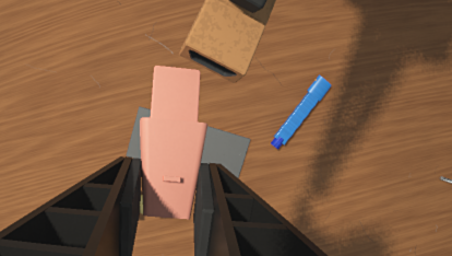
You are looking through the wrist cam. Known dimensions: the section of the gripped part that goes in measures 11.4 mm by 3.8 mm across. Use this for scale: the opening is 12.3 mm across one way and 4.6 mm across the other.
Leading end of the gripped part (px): (176, 69)
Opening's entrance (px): (211, 64)
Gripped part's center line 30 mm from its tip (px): (168, 192)
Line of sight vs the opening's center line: 66.6°
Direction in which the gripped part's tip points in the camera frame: [0.08, -1.00, 0.05]
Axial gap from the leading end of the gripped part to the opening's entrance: 3.1 mm
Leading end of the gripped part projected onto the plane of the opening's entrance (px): (181, 59)
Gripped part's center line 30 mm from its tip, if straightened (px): (124, 180)
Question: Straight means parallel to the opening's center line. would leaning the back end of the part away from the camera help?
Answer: no
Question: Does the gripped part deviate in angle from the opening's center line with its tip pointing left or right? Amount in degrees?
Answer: Left, 20.6°
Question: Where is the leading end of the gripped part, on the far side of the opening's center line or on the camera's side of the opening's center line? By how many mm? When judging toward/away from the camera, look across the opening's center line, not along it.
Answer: Far side, 4.7 mm
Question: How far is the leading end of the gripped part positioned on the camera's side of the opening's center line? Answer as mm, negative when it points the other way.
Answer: -4.7
